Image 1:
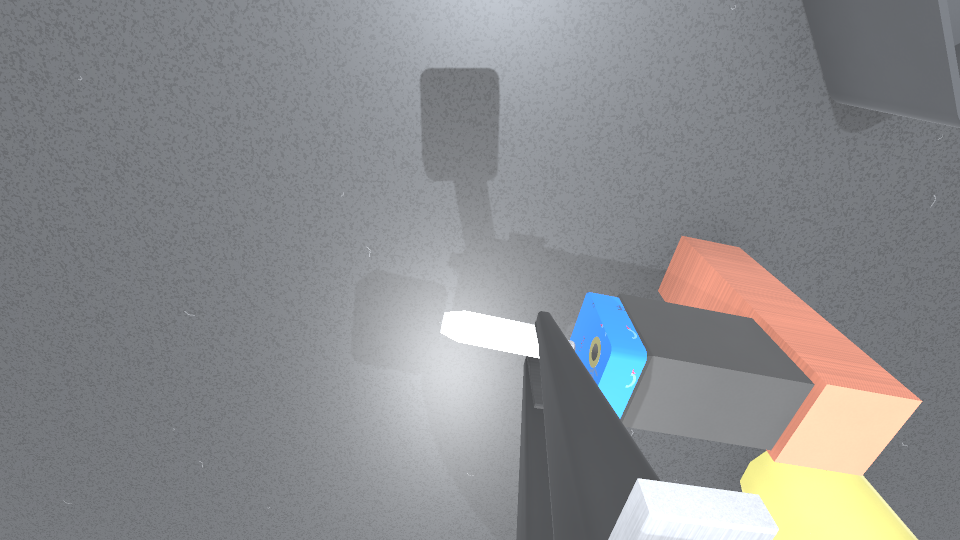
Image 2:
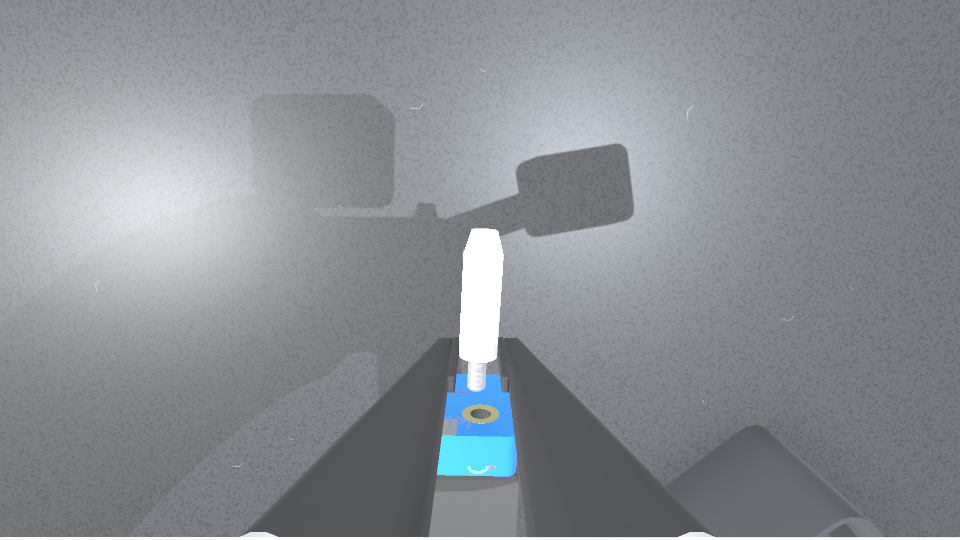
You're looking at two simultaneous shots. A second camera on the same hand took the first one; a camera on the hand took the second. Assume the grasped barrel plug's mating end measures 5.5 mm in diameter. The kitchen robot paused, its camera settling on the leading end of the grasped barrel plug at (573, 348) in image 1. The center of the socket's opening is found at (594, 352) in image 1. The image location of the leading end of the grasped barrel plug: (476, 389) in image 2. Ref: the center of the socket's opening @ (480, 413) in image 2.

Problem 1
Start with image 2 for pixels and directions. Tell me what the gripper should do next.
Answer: Move the grasped barrel plug 1.6 mm right and 2.0 mm towards the camera. Then push it straight in.
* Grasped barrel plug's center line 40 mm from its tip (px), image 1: (466, 327)
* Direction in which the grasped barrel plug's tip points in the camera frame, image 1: [0.97, 0.21, 0.11]
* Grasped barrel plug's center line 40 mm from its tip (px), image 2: (483, 260)
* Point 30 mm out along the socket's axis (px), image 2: (483, 319)
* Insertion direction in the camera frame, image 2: [-0.02, 0.98, 0.21]
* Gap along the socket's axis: 7.1 mm
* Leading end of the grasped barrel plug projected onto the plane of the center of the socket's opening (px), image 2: (475, 410)
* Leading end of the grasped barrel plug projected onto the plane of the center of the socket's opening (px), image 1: (592, 352)
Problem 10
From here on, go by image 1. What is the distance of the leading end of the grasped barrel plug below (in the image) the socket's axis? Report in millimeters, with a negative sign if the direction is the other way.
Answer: 0.2
